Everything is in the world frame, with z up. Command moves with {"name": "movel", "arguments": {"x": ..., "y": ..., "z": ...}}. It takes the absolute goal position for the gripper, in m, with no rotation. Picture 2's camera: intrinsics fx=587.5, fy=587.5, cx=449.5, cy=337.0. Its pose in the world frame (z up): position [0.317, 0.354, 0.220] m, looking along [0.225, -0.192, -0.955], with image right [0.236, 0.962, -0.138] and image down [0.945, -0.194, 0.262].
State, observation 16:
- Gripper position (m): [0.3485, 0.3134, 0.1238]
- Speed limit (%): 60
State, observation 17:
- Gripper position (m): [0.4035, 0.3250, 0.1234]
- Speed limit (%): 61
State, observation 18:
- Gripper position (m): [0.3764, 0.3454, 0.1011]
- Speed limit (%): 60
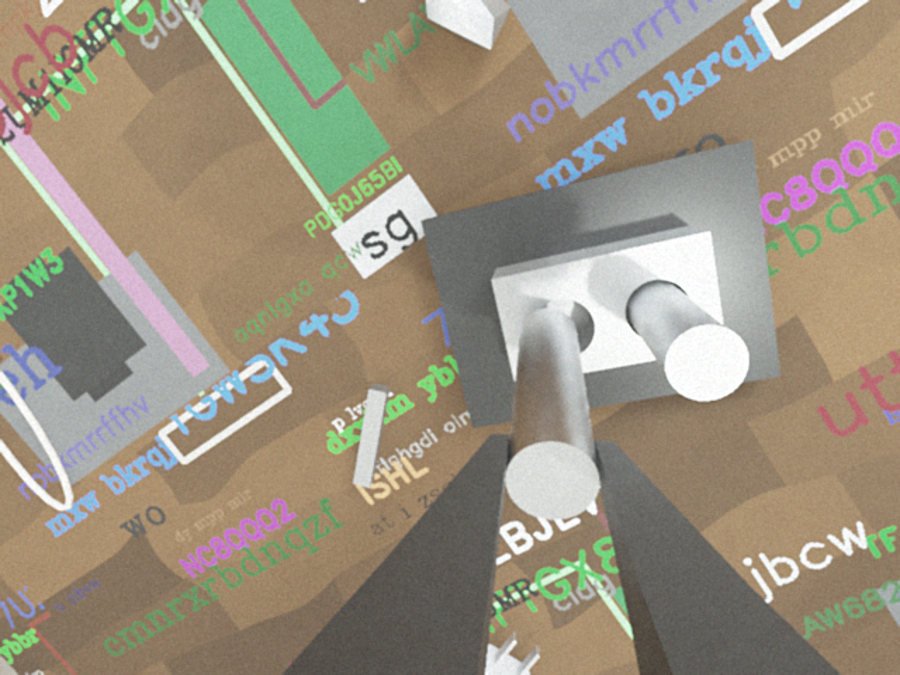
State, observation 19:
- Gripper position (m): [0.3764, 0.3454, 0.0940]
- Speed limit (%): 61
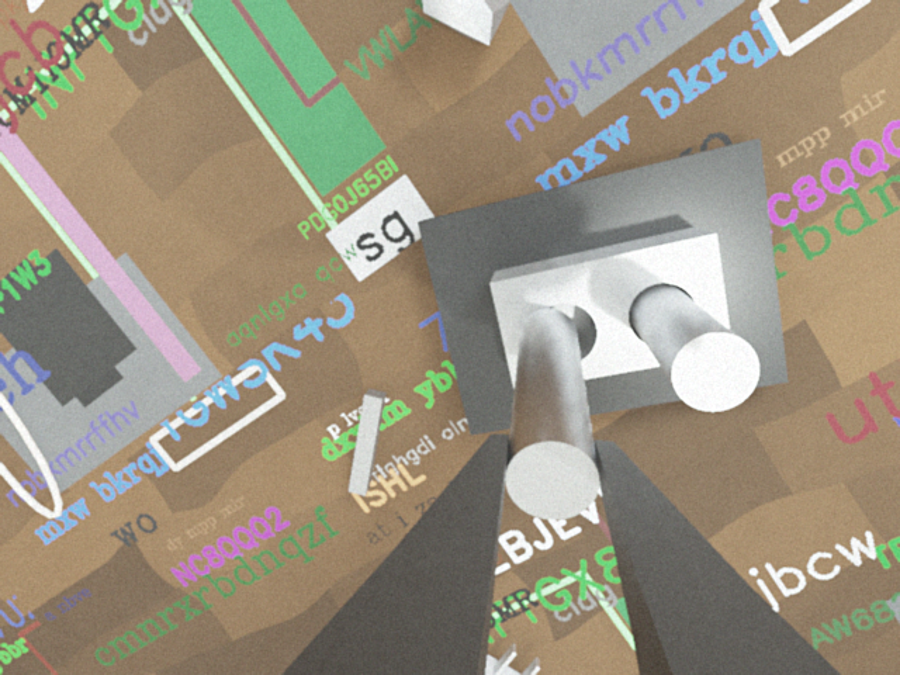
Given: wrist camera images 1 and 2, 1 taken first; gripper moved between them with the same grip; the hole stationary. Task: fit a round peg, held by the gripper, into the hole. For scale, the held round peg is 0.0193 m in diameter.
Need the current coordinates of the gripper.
[0.3764, 0.3454, 0.0940]
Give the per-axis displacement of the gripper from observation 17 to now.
[-0.0271, 0.0204, -0.0294]
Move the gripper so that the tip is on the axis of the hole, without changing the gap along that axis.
{"name": "movel", "arguments": {"x": 0.3777, "y": 0.3509, "z": 0.0940}}
